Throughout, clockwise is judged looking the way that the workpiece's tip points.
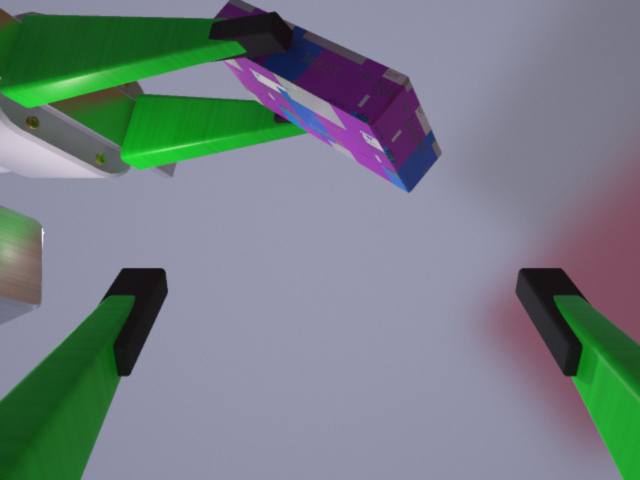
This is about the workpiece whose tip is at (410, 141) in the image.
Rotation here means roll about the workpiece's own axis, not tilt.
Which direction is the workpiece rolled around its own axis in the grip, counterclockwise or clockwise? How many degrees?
counterclockwise, 7°
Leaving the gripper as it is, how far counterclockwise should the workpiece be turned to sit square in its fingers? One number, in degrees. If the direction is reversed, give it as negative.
-7
